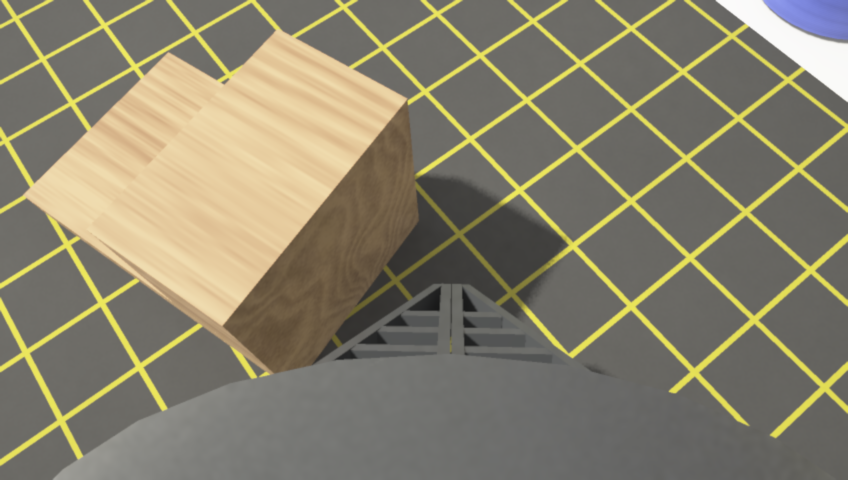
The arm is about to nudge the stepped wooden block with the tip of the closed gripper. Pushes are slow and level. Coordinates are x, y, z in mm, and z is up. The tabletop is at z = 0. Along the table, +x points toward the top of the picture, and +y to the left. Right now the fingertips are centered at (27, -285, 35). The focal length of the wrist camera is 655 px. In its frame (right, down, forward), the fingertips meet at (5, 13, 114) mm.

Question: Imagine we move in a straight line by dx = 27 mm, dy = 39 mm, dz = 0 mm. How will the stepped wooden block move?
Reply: It slides along with almost no turn.

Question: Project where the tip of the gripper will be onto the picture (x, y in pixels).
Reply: (244, 181)

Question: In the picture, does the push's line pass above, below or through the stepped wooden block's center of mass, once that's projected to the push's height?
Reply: Through it

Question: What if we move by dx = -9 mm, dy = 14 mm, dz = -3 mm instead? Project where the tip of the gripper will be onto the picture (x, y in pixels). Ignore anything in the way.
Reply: (368, 366)
